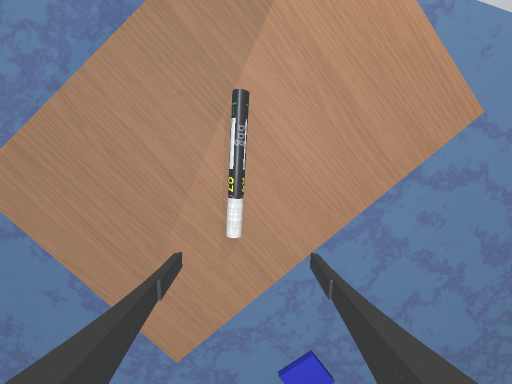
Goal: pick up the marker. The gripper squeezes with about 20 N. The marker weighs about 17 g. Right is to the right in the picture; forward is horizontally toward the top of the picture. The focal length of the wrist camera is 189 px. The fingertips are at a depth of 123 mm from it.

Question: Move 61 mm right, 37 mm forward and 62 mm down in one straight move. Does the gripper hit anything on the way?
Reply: No

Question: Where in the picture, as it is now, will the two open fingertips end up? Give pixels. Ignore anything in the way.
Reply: [267, 189] and [353, 190]

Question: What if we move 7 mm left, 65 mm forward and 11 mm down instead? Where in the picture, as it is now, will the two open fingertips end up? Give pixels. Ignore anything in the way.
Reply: [170, 156] and [298, 159]

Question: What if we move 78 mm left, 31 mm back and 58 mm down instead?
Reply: [122, 260] and [209, 260]

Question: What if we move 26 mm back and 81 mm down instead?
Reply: [209, 244] and [285, 244]

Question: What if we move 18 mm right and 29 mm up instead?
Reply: [198, 288] and [362, 287]
